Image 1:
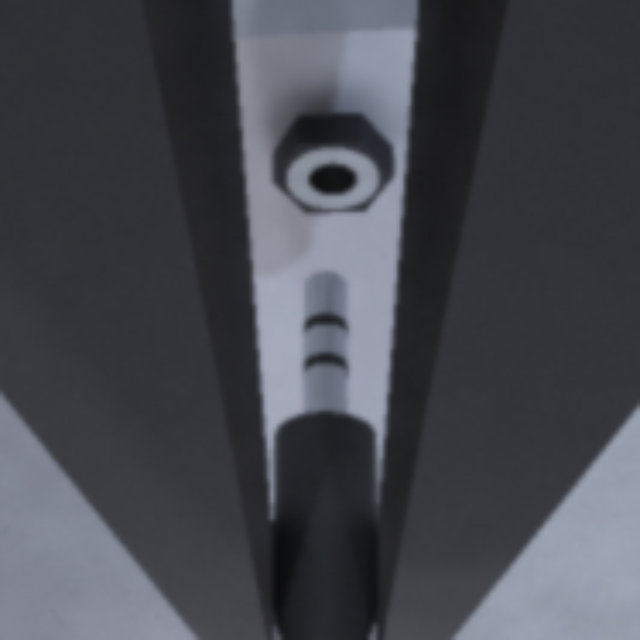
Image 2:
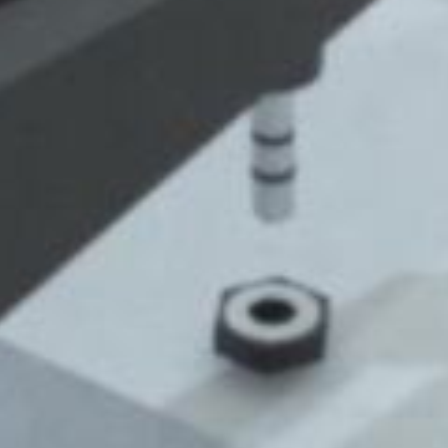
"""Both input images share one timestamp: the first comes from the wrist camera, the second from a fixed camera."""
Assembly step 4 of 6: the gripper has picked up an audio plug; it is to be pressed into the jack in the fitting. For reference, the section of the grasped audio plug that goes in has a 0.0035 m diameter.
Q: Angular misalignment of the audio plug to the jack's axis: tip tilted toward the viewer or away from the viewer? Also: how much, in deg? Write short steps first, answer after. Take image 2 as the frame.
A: If it were straight, the audio plug would be seen about 56° from end-on
It's seen about 55° from end-on
Its back end leans 56 - 55 = 1° toward the viewer, so its tip points away from the viewer
Final answer: 1 deg away
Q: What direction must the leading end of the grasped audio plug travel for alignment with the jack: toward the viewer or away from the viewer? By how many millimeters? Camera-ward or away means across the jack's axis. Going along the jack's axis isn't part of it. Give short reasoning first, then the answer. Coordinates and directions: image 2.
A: Image 2: tip at (273, 215), jack at (272, 311)
Image 1: tip at (325, 280), jack at (332, 179)
Let g be the gap along the axis, d the offset away from image 2's camera, and s the offset to the right in image 2
s ≈ 0.0 mm
In image 2 it looks 7.6 mm out along the axis: 0.81 g + 0.58 d = 7.6
In image 1 it looks -0.6 mm across the axis (right is positive): 0.64 d - 0.77 s = -0.6
Solving: g = 10.1 mm, d = -0.9 mm
Final answer: 0.9 mm away
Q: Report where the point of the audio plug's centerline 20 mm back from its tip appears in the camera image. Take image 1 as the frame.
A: (325, 508)
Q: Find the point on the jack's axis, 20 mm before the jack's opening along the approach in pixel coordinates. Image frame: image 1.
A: (333, 397)
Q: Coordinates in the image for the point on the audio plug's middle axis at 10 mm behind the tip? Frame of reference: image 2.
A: (272, 110)
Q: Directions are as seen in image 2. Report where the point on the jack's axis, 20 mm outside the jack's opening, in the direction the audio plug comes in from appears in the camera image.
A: (275, 102)
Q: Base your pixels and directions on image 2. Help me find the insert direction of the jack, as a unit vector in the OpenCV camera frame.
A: [-0.08, 0.84, 0.54]
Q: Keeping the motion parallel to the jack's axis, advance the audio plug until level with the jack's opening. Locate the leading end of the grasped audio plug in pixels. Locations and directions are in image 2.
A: (272, 318)
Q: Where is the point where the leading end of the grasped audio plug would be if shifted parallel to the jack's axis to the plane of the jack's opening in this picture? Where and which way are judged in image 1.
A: (325, 173)
